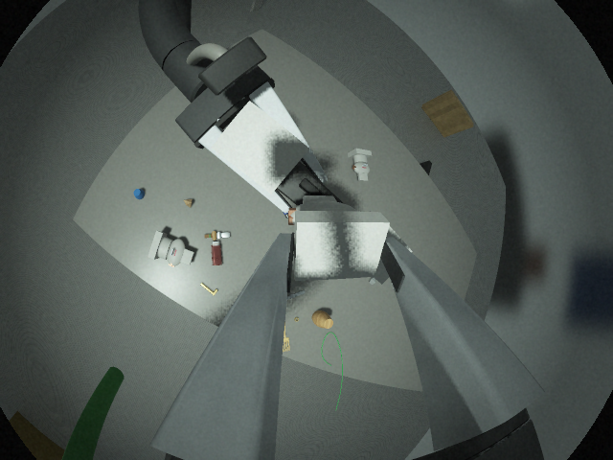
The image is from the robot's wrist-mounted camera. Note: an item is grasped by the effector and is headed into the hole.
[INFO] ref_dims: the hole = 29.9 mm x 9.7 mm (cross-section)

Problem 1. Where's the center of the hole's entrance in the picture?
(313, 191)
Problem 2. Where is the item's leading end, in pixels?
(318, 199)
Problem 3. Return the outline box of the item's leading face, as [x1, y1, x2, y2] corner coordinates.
[303, 195, 333, 204]
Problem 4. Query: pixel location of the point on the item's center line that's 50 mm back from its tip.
(329, 224)
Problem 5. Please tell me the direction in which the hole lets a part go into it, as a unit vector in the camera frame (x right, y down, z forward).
[-0.12, -0.34, 0.93]
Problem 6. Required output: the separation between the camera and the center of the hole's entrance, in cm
22.0 cm
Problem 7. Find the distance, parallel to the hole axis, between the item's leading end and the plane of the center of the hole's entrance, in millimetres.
Hard to tell from nearly end-on: roughly 16 to 39 mm. A side view would help.
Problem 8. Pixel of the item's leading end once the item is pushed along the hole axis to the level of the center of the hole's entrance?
(314, 196)
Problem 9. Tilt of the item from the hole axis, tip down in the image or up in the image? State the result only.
Up
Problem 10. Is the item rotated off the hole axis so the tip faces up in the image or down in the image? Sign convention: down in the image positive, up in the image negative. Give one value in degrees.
-11
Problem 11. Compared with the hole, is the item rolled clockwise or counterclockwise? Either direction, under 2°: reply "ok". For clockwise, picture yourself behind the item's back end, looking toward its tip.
Counterclockwise
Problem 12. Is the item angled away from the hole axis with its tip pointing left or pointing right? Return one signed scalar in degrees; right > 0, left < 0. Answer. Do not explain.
1
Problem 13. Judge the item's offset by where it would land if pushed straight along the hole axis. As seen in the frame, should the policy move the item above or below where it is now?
Above
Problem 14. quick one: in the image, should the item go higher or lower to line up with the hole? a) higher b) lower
a
